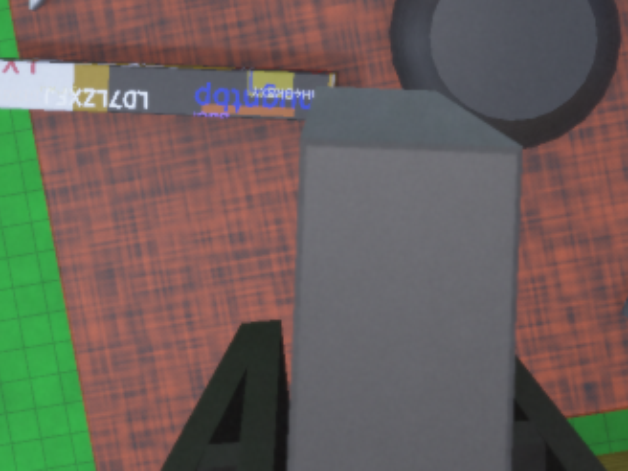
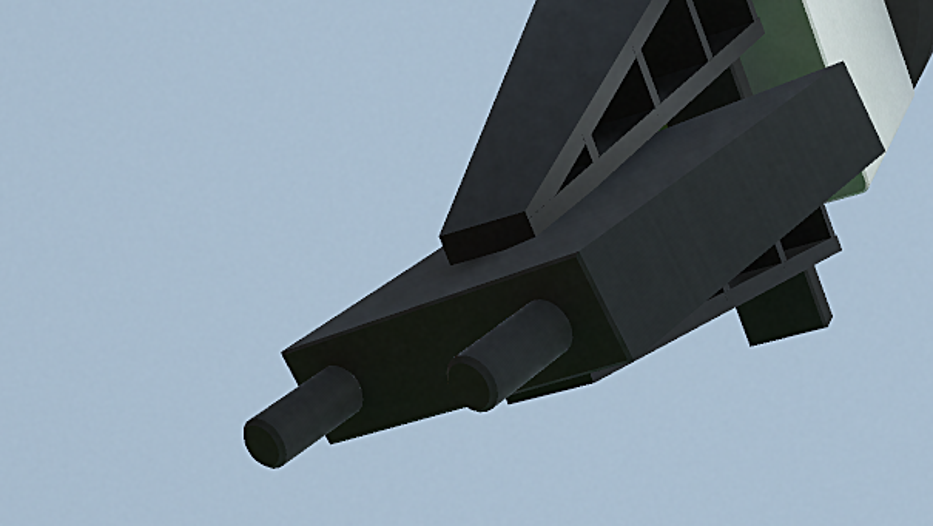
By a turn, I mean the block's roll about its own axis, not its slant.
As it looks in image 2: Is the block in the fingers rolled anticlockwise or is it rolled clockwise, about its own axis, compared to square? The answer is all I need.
anticlockwise
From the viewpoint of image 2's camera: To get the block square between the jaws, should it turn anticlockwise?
no
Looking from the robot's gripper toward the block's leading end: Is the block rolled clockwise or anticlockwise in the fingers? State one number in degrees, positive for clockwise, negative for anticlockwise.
7
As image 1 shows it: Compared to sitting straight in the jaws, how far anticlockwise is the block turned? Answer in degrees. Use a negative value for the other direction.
-7
